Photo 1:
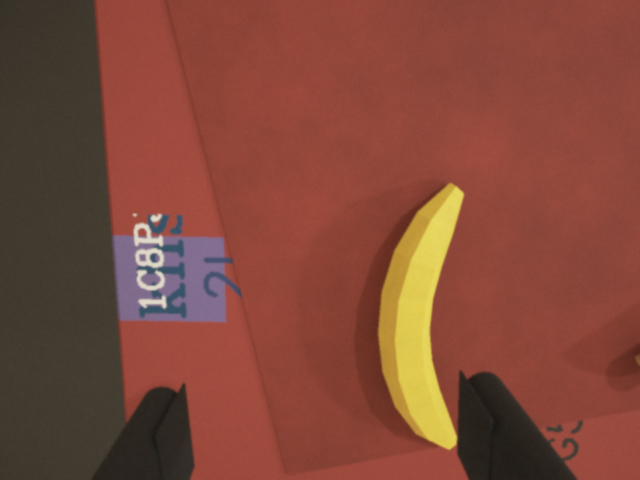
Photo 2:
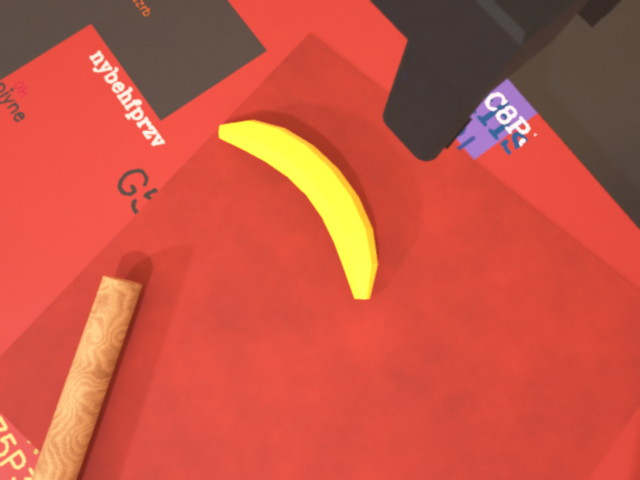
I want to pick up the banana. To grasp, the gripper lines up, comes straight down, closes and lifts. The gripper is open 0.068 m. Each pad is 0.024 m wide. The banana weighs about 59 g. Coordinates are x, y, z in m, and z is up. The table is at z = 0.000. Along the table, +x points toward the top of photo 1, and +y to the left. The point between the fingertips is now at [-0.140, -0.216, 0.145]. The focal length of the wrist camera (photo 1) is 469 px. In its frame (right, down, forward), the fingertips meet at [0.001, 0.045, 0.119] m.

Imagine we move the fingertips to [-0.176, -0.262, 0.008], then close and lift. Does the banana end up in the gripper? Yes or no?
Yes
